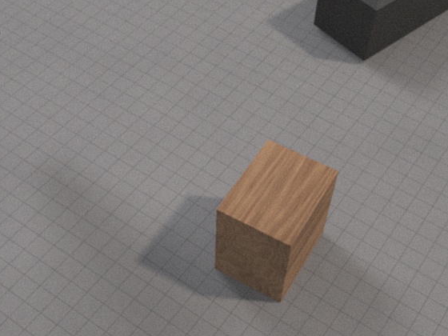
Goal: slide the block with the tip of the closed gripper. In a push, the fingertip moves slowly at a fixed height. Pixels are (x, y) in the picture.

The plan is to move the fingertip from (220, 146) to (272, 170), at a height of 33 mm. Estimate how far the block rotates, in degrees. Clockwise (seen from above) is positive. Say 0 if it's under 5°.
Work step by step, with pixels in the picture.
In the picture, it goes mostly right.
The center of mass is at (274, 221). Projected to the push's height, it's at (276, 208).
The push's line passes above the center of mass.
Pushing right, above the center of mass, turns it clockwise.
Answer: 20
